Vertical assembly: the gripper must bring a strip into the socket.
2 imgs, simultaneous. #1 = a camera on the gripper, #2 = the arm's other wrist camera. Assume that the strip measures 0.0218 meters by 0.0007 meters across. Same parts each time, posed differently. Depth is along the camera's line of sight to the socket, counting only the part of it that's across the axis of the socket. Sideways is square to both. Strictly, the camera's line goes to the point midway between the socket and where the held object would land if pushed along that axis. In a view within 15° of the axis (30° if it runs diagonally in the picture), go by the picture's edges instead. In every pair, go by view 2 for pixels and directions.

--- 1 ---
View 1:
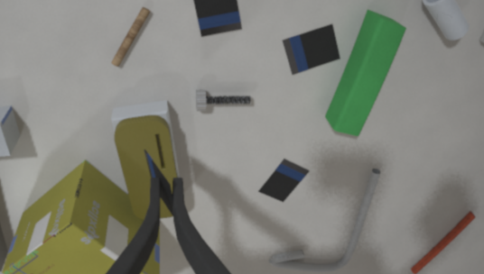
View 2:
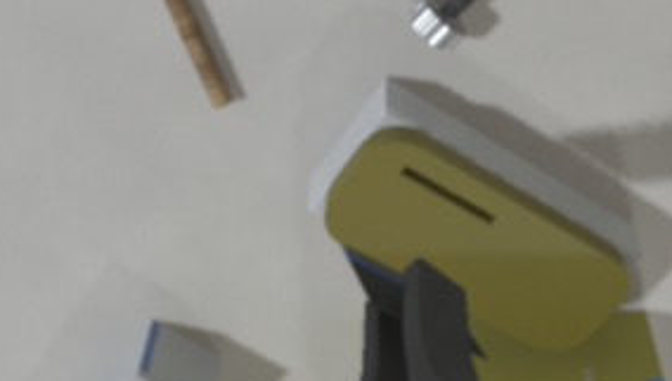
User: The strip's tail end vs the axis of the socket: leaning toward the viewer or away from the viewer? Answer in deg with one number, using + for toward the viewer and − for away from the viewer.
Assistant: 18
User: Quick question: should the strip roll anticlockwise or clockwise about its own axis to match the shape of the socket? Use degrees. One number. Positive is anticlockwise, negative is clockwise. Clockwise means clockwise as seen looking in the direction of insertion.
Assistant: -1

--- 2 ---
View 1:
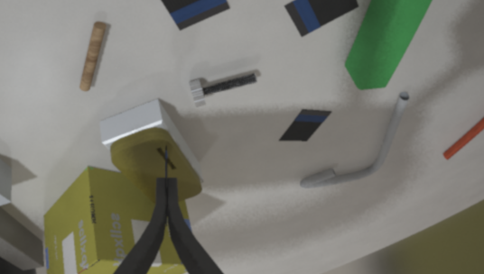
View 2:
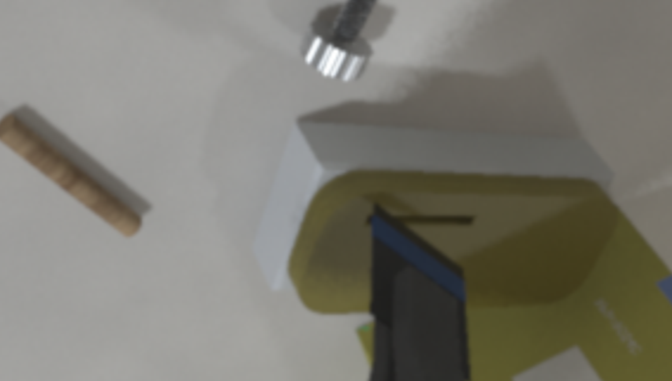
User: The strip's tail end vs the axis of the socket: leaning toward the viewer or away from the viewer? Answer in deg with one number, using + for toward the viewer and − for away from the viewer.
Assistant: 18
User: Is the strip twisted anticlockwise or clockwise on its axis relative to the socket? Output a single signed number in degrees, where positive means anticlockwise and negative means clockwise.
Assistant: -23

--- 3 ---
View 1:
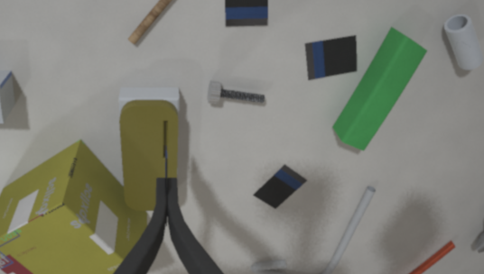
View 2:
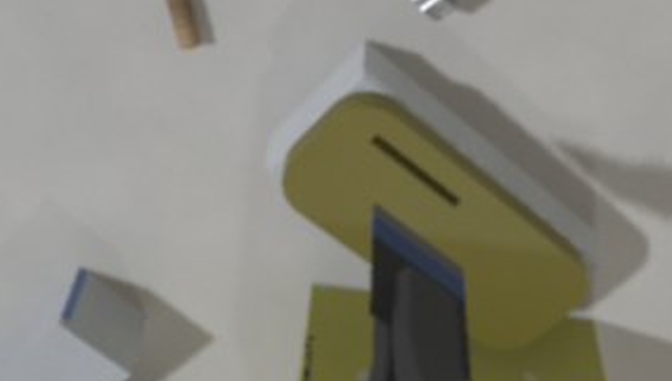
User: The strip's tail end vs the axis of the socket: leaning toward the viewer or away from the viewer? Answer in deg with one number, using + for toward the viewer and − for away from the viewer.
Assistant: 0
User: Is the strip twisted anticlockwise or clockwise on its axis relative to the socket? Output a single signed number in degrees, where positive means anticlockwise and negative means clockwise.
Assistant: 0

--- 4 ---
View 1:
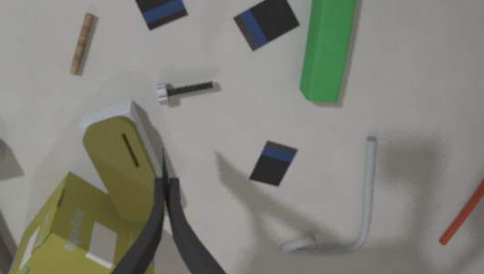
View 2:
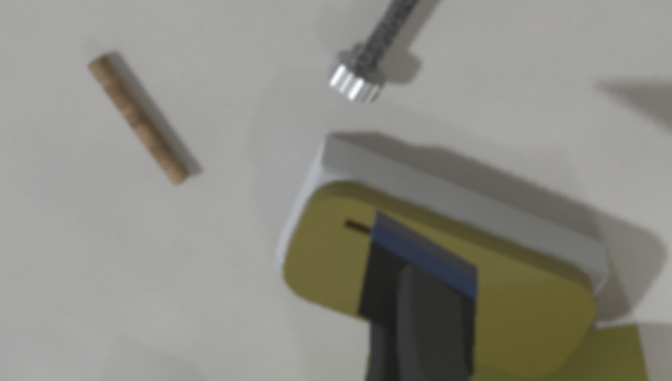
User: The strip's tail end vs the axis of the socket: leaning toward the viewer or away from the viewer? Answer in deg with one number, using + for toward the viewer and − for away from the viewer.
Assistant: 1
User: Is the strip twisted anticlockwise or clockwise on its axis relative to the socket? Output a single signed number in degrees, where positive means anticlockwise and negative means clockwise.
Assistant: -9

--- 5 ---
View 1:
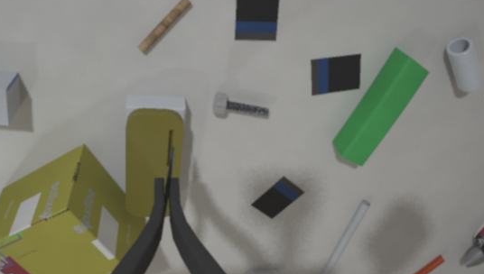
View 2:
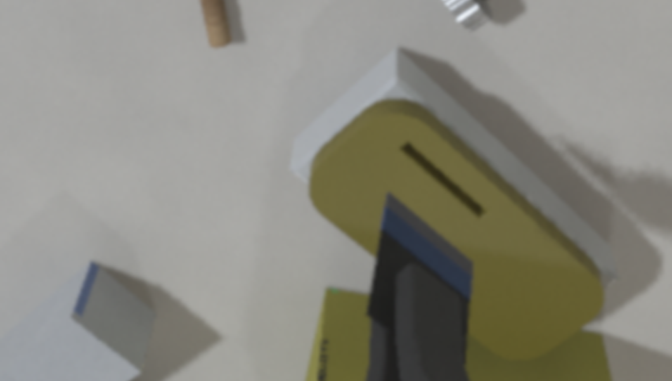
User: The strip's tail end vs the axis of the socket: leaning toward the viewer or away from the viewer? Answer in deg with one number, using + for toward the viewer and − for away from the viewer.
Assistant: -5
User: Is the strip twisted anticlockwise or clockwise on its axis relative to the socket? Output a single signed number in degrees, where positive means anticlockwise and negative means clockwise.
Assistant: 0

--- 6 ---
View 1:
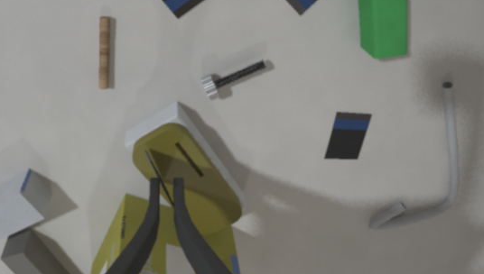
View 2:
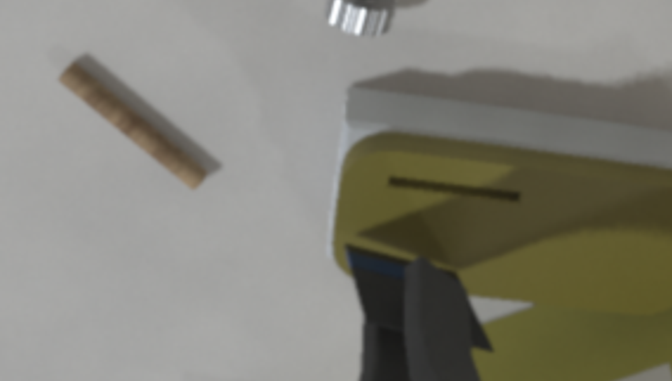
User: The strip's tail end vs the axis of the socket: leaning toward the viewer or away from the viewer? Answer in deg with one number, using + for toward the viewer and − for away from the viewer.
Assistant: 13
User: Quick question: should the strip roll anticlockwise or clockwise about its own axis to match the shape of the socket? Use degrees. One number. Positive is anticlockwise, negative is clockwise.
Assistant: 12
